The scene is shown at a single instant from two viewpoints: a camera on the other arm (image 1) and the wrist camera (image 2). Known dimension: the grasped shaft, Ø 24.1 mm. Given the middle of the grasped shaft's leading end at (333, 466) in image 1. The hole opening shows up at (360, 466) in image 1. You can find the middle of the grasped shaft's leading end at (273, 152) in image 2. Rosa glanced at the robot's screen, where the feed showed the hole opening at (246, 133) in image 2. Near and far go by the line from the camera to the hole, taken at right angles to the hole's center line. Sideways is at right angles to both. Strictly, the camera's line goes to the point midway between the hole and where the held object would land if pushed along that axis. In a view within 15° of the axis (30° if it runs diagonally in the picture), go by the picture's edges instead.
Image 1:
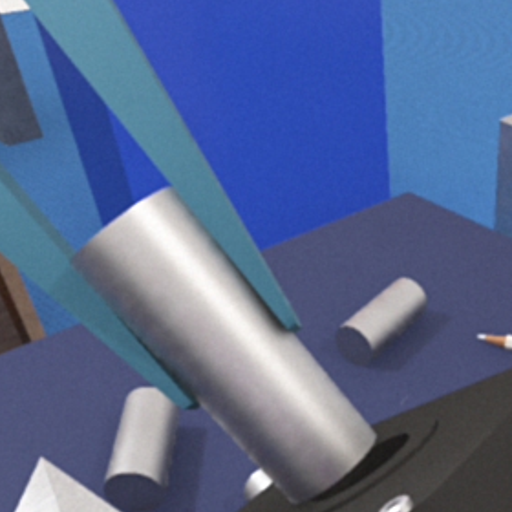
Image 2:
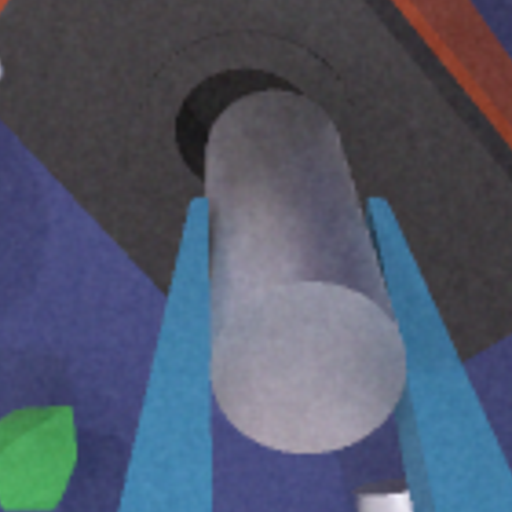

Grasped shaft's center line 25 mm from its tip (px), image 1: (254, 376)
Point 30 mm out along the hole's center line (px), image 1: (275, 349)
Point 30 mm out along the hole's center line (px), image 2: (239, 228)
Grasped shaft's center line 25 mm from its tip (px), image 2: (284, 223)
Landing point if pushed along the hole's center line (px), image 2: (273, 144)
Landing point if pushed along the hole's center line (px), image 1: (341, 477)
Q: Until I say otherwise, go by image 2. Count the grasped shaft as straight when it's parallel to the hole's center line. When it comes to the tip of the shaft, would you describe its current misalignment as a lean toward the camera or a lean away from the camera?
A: Away
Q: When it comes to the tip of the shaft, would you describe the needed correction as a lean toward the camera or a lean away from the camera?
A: Toward
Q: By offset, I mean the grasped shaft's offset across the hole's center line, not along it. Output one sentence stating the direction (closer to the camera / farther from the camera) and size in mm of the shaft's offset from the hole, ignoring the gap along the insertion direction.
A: The shaft is 1.9 mm farther from the camera.
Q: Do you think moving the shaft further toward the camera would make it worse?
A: No
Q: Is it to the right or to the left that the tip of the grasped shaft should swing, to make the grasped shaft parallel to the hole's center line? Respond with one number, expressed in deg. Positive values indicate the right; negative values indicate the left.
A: 4
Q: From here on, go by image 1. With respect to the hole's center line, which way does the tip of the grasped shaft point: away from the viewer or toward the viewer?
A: Away
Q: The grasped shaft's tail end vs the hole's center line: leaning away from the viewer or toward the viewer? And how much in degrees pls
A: 4° toward
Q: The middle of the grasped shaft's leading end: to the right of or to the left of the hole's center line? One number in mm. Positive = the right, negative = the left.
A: -4.9
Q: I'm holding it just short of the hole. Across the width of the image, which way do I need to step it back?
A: To the right.
